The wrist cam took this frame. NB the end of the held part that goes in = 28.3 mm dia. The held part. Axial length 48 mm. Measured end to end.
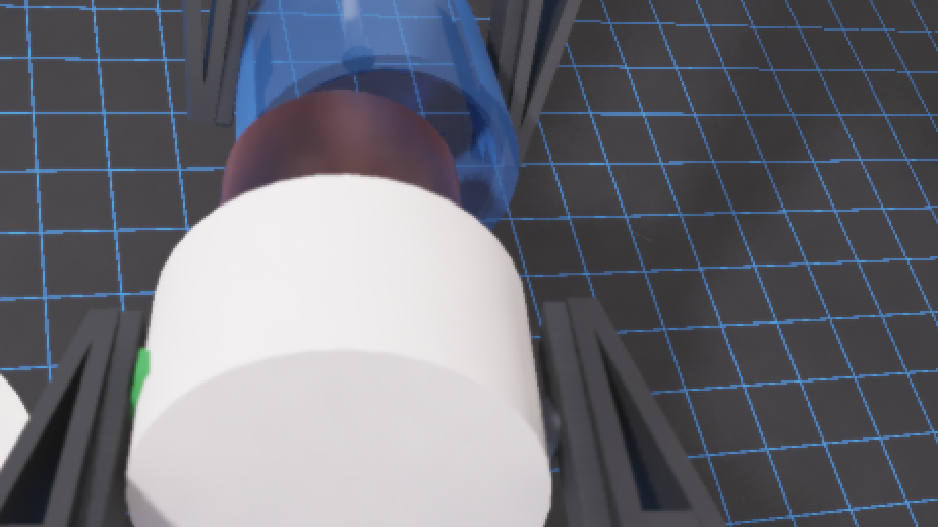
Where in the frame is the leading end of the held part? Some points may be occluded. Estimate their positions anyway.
[340, 183]
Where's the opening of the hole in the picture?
[379, 177]
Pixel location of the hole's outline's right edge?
[497, 158]
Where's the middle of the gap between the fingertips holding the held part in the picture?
[344, 331]
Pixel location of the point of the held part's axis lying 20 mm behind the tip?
[340, 293]
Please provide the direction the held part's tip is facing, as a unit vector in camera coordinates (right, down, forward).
[-0.01, -0.60, 0.80]
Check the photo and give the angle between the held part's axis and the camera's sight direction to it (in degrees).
37
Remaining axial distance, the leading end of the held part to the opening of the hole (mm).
4 mm
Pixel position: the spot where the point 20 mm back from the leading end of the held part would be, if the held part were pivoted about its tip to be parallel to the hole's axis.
[355, 292]
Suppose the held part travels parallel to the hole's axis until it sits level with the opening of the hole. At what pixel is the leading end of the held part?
[338, 165]
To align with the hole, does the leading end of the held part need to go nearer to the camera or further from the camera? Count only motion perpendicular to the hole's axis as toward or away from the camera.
further
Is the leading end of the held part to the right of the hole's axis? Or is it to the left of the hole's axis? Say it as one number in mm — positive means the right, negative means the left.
-5
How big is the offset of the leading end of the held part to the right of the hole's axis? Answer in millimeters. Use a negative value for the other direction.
-5
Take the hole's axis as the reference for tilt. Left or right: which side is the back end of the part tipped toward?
Left
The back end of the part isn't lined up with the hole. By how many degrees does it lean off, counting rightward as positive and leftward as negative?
-5°
